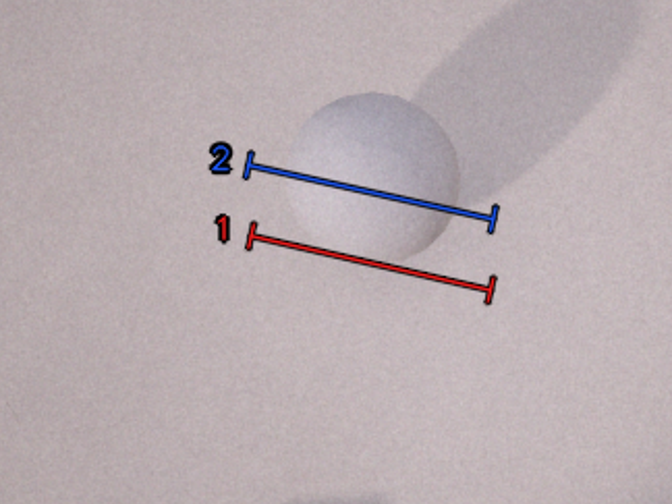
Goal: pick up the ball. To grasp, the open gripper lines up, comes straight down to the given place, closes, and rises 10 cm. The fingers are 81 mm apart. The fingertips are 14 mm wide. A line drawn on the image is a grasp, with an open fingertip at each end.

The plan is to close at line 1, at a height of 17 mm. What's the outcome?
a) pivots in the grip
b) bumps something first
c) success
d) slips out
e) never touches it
d
